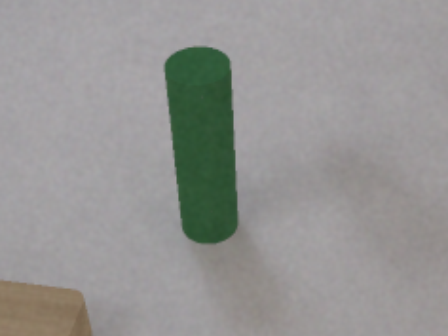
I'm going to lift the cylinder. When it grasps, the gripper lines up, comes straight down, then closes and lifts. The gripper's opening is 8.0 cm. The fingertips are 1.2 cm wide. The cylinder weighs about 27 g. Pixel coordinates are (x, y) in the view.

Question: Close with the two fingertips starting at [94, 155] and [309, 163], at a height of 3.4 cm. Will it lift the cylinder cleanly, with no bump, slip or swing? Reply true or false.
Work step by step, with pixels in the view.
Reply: Way in: clear.
The fingers overlap it by 4.3 cm from their tips.
Width at the pads: 2.2 cm
Once gripped, the pads press on it head-on.
Weight: about 27 g
Center of mass: [204, 150], 0.0 cm horizontally from the middle of where it's gripped
The pads can hold that.
Answer: true
